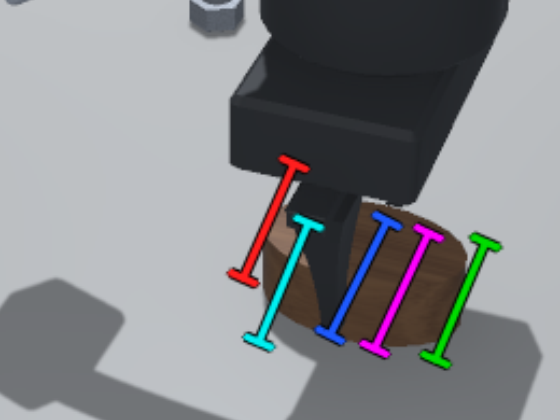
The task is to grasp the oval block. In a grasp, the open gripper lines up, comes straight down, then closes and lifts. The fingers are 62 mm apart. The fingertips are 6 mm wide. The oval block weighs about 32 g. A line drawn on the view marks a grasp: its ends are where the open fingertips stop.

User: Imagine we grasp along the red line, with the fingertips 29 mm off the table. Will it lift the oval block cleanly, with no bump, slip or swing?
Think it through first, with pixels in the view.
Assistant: Open fingertips: [243, 278] and [294, 163]
Way in: clear.
Between the pads: nothing. They close 4 mm short of it.
Answer: No
